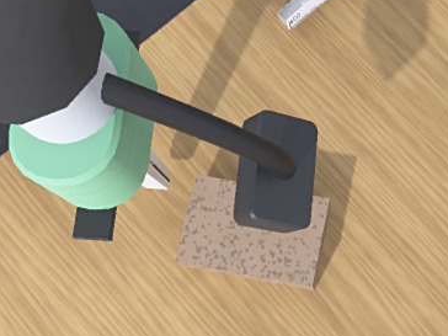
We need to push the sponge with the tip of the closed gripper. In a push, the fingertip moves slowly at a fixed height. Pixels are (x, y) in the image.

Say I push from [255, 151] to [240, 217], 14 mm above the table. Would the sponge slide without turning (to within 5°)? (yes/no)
no
